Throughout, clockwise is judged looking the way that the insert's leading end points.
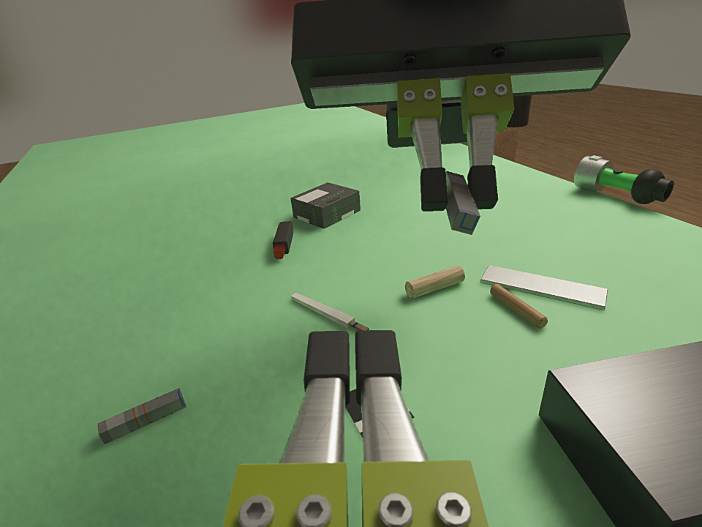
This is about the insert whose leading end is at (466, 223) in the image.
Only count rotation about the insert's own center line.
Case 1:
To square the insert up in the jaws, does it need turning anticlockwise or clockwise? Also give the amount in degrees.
18° clockwise
